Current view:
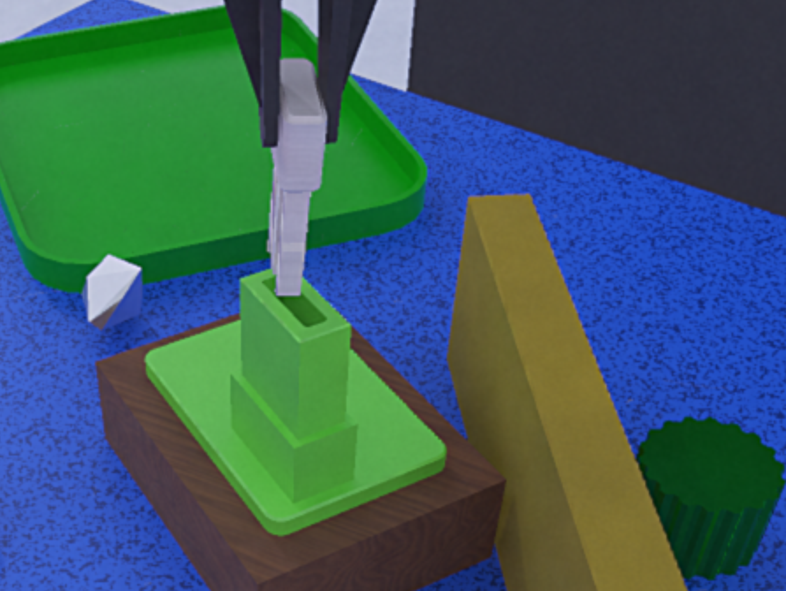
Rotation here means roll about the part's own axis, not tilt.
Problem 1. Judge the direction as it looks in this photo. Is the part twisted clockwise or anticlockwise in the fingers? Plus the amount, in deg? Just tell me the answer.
0°
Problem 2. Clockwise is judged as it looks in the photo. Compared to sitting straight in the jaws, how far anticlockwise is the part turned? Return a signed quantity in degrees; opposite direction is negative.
0
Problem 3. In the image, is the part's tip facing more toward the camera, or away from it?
Away
